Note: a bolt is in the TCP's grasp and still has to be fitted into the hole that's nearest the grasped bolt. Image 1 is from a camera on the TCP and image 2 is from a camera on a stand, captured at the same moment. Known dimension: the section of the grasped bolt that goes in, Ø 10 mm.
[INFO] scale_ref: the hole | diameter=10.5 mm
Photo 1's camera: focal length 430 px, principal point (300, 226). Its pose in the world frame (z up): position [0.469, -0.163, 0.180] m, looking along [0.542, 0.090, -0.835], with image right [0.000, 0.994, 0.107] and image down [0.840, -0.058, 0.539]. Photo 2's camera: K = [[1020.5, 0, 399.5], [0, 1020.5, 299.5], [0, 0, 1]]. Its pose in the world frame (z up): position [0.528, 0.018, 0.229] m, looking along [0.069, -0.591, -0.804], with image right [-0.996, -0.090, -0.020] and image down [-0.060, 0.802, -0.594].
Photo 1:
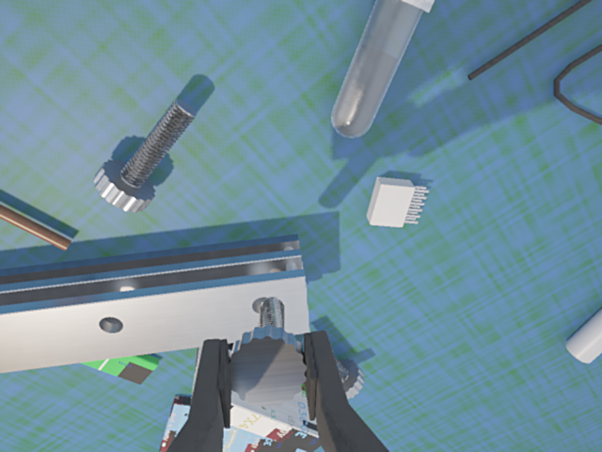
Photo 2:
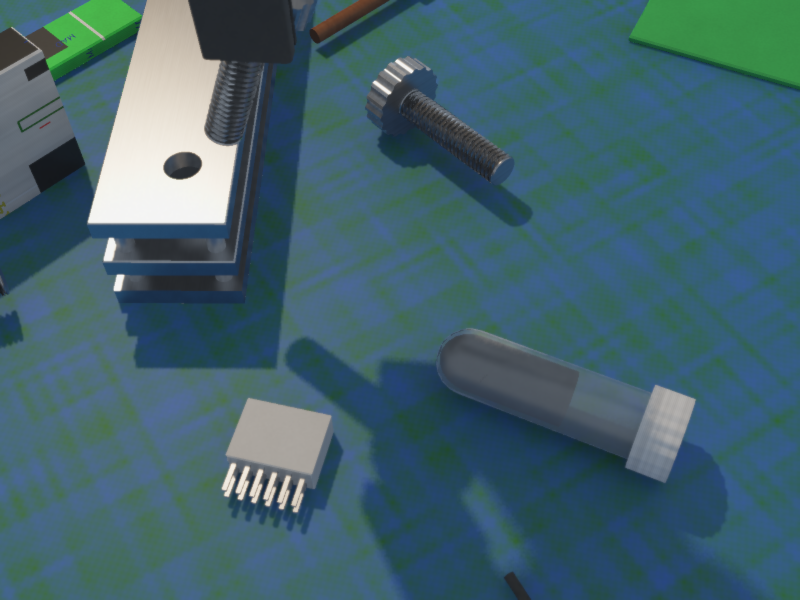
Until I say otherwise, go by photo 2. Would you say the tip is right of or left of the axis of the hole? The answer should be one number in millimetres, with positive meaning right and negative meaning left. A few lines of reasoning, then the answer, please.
Tip at (223, 133), hole at (182, 165)
Gap along the axis ≈ 16.6 mm
Pushed straight in, it lands at (233, 179)
Its miss has a component of 45.7 px right
Scale that way ≈ 3.84 px/mm
Offset = 45.7 / 3.84 = 11.9 mm
So: 11.9
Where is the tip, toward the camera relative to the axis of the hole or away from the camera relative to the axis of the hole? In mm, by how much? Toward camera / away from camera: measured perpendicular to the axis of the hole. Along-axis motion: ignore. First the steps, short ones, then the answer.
Photo 2: tip at (223, 133), hole at (182, 165)
Photo 1: tip at (272, 307), hole at (263, 305)
Let g be the gap along the axis, d the offset away from photo 2's camera, and s the offset to the right in photo 2
s ≈ 11.9 mm
In photo 2 it looks 5.4 mm out along the axis: 0.71 g + 0.7 d - 0.02 s = 5.4
In photo 1 it looks 3.7 mm across the axis (right is positive): -0.93 d - 0.38 s = 3.7
Solving: g = 16.7 mm, d = -8.8 mm
So: 8.8 mm toward
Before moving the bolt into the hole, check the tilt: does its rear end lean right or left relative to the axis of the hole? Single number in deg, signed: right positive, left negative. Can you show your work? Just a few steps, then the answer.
Tip at (223, 133)
20 mm back along its center line: (239, 72)
If it were straight, that would be at (209, 70)
The difference has a component of 29.3 px right
At about 4.31 px/mm, that's 29.3 / 4.31 = 6.8 mm
Its rear end leans asin(6.8 / 20) = 20° that way, so its tip points left
So: 20
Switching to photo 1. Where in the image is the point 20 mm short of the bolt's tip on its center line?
(270, 330)
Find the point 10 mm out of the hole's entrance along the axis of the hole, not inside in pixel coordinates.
(264, 321)
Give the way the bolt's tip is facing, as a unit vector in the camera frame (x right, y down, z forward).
[-0.03, -0.23, 0.97]
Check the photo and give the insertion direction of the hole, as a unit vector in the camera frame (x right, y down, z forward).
[-0.11, -0.54, 0.84]
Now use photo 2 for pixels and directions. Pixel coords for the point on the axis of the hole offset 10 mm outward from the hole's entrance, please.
(175, 138)
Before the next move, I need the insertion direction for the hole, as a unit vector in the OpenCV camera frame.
[0.02, 0.59, 0.80]
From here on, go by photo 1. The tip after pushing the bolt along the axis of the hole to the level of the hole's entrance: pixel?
(270, 281)
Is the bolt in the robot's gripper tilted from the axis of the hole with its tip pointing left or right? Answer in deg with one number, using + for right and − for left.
4
